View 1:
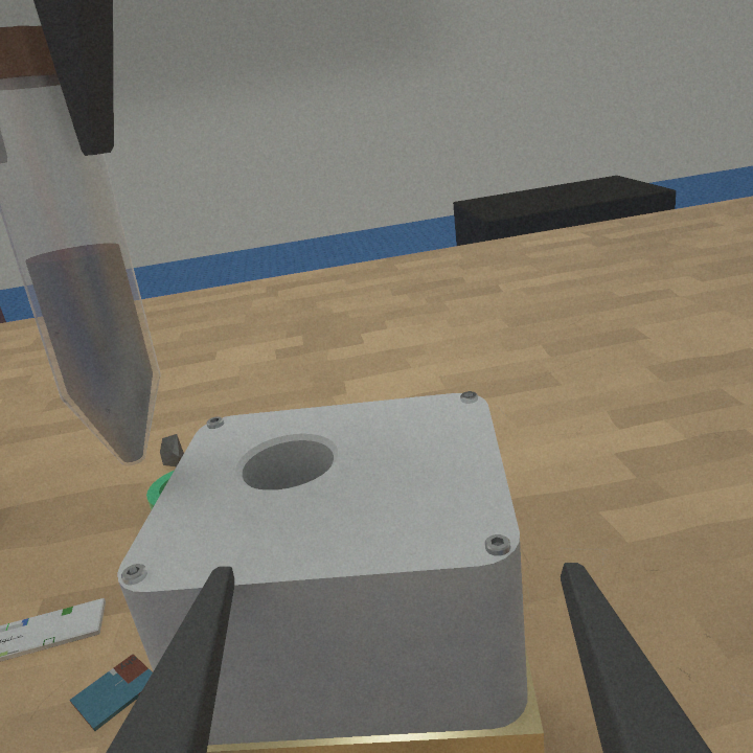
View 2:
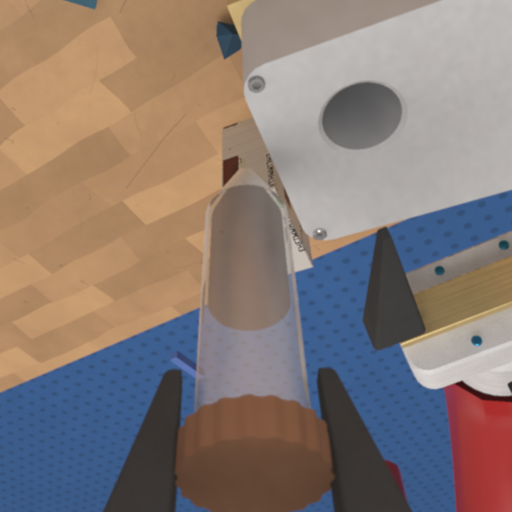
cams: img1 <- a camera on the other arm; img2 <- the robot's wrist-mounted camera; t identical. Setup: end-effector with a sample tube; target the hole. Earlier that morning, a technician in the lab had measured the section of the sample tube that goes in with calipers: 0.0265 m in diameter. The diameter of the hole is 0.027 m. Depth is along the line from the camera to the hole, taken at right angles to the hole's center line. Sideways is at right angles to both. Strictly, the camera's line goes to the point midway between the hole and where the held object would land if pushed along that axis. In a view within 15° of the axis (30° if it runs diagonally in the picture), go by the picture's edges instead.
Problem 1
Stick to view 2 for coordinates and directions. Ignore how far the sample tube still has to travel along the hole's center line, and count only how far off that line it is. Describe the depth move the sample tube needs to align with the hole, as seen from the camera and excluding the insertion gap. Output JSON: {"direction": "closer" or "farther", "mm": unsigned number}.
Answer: {"direction": "closer", "mm": 10}
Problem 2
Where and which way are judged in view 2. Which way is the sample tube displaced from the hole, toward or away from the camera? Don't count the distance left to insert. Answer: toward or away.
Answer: away
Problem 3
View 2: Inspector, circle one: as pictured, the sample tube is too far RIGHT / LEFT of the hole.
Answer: Left
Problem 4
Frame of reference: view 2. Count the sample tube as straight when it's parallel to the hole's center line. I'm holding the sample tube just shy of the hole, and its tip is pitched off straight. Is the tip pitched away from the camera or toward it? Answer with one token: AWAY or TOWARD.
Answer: AWAY
